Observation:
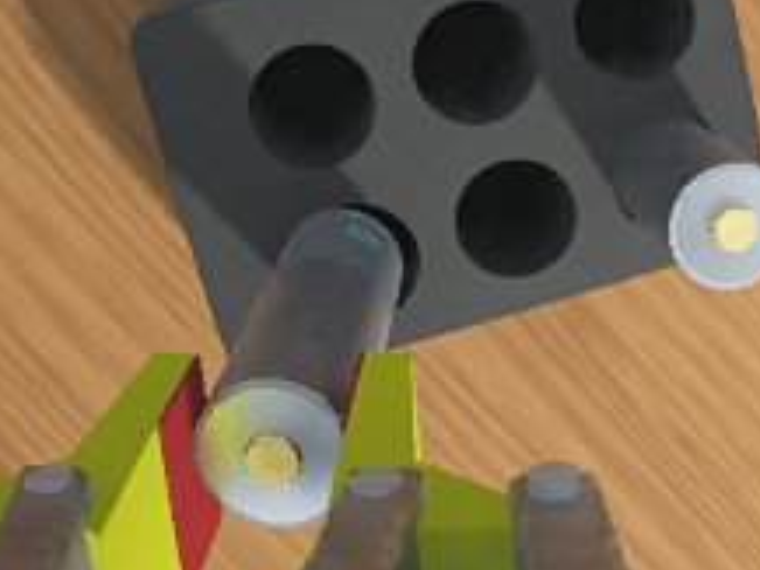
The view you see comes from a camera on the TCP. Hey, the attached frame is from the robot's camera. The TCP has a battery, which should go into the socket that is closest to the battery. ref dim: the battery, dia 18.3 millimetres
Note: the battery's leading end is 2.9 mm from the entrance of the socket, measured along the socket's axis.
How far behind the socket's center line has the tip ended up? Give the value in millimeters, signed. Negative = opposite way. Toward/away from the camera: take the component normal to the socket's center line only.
-1.1

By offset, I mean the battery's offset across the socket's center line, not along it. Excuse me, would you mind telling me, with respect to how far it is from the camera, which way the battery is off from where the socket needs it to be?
Too near the camera

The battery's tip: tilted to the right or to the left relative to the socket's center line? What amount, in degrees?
9° right

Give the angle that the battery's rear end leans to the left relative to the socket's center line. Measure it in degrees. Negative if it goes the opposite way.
9

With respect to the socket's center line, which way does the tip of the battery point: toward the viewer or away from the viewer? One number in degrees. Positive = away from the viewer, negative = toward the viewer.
0
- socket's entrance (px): (358, 264)
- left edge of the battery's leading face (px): (284, 270)
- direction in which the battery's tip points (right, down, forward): [-0.09, -0.17, 0.98]
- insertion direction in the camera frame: [-0.25, -0.14, 0.96]
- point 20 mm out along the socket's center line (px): (365, 306)
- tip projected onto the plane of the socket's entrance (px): (342, 259)
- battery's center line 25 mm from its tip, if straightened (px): (350, 320)
